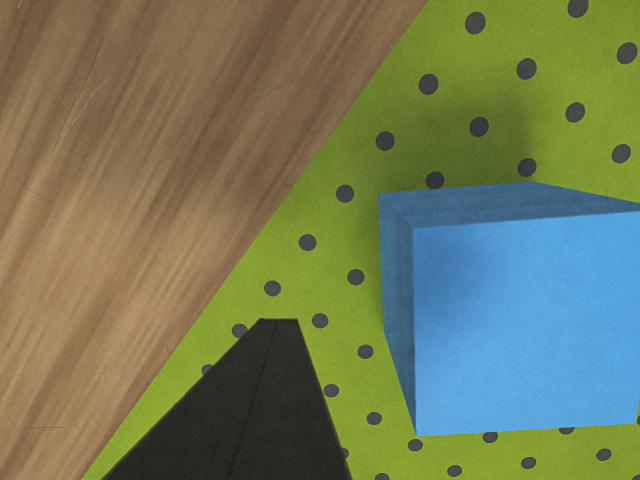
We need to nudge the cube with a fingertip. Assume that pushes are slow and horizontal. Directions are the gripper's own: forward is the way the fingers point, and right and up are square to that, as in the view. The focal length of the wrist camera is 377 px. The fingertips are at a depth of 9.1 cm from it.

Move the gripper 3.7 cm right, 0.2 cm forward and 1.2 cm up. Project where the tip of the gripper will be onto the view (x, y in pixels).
[437, 292]

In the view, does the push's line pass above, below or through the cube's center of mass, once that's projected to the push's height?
Above it

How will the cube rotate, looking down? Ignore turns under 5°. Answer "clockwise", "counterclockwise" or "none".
clockwise
